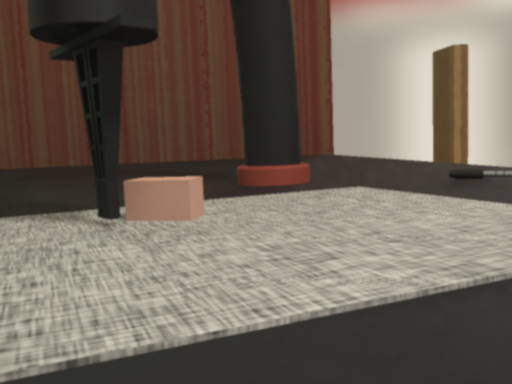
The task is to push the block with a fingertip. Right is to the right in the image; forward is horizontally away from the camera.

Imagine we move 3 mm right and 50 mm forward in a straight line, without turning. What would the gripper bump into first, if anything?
The block
